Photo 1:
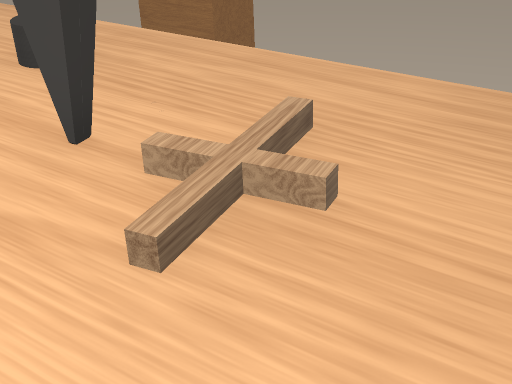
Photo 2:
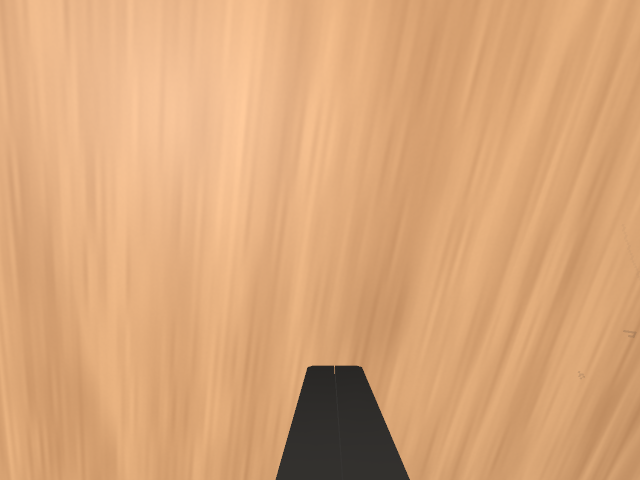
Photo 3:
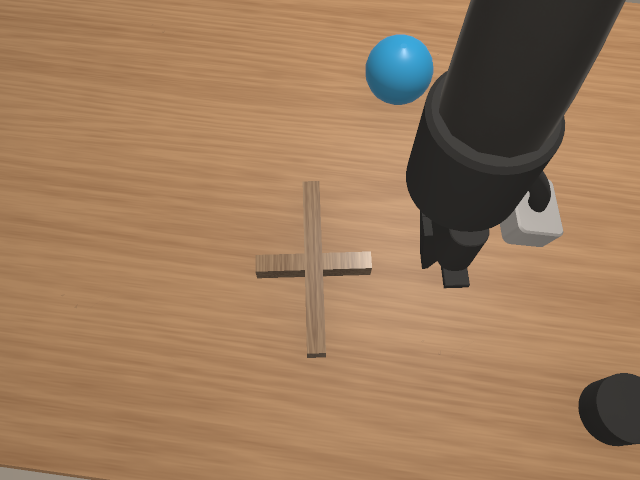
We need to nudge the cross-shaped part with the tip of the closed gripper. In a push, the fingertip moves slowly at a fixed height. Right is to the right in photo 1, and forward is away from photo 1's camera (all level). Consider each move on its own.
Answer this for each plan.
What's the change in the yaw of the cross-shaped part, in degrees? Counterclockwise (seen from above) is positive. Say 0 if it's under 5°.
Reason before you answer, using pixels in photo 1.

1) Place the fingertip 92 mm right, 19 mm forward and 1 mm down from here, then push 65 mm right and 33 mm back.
Center of mass: (236, 168)
Path: (246, 122) to (368, 142)
Looking along the push, its line passes 59 mm left of the center of mass.
Pushing on the left turns it clockwise.
Answer: -37

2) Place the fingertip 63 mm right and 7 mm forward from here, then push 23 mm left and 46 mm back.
Center of mass: (236, 168)
Path: (194, 131) to (141, 170)
Looking along the push, its line passes 45 mm right of the center of mass.
Pushing on the right turns it counterclockwise.
Answer: 24
